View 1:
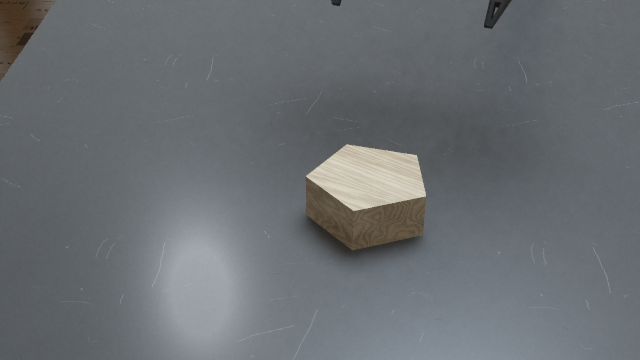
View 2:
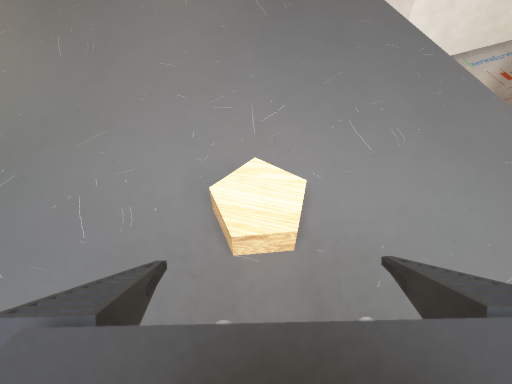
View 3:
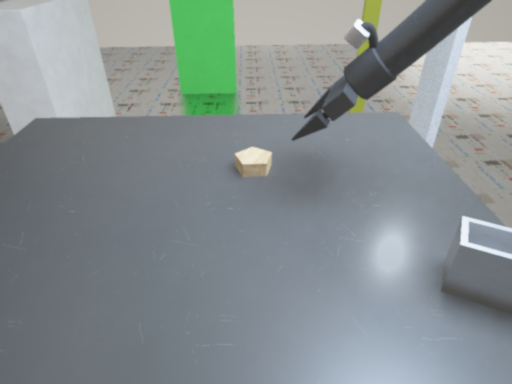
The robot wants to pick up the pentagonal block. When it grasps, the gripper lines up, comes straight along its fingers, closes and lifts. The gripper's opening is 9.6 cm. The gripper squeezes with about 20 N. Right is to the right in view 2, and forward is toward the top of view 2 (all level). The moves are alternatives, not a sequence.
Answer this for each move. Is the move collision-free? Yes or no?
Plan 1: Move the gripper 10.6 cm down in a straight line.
No
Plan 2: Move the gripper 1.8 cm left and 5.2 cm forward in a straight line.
Yes
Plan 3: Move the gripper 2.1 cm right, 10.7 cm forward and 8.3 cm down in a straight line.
No
